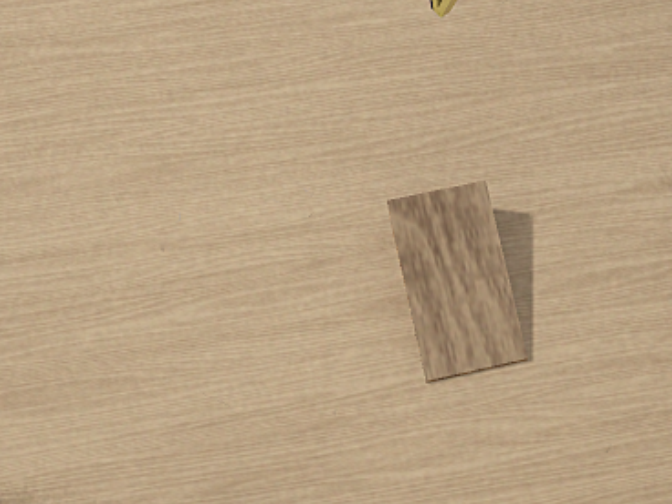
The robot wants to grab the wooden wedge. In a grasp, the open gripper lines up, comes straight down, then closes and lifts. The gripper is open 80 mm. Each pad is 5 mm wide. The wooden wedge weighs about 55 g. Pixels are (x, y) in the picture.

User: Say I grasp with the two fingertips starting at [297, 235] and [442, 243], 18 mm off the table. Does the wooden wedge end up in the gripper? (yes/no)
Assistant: no
